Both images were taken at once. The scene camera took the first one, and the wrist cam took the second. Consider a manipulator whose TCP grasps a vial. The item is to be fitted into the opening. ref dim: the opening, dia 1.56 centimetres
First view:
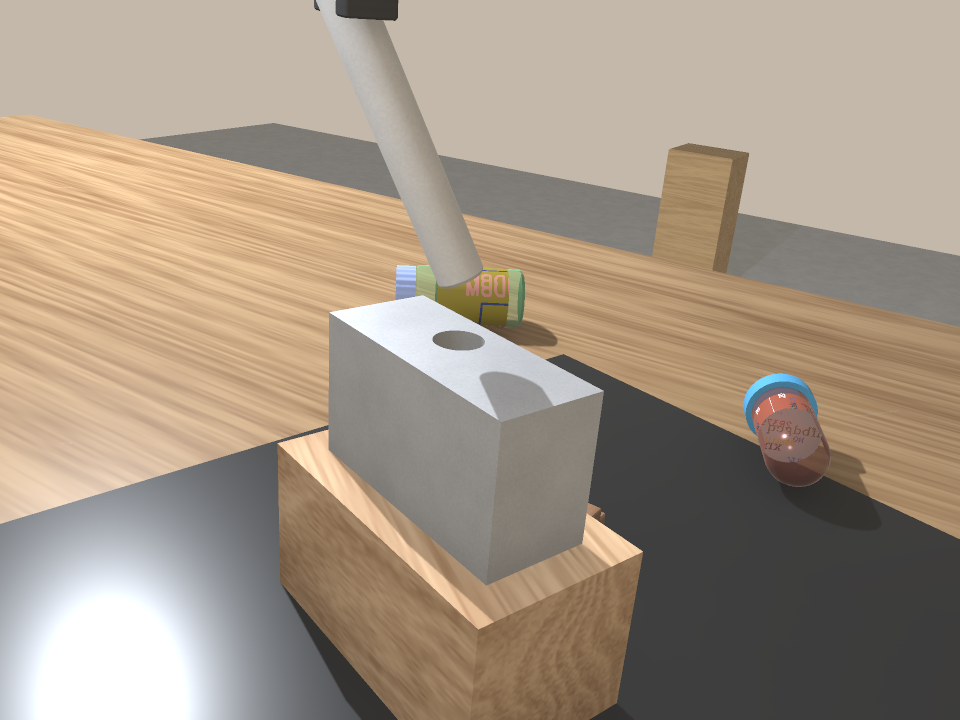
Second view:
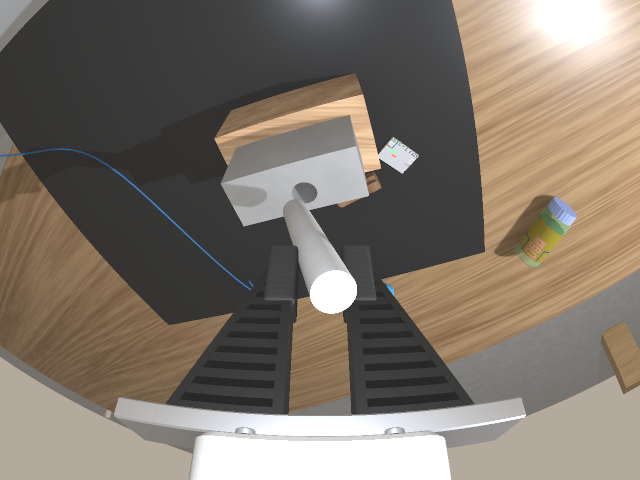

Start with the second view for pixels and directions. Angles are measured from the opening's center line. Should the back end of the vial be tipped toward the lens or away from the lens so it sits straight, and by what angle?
Away from the lens, 24.6°
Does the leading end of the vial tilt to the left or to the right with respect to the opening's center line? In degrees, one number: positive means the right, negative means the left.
-7.6
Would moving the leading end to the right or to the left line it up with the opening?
right
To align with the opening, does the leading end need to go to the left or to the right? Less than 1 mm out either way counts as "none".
right
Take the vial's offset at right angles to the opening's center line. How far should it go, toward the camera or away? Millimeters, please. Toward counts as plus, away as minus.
-1.6 mm
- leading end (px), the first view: (461, 278)
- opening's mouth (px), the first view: (458, 340)
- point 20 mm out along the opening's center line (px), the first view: (463, 275)
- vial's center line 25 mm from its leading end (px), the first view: (427, 196)
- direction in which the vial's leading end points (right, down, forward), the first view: [0.37, 0.86, 0.35]
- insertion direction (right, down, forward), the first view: [-0.07, 0.92, 0.39]
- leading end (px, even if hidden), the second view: (294, 210)
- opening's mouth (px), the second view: (304, 193)
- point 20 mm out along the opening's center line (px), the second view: (303, 212)
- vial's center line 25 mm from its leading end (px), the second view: (300, 222)
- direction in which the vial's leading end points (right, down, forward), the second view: [-0.17, -0.30, 0.94]
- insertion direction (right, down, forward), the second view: [0.00, -0.66, 0.75]
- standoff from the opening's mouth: 20.8 mm
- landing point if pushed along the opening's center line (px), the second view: (296, 190)
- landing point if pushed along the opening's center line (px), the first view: (457, 346)
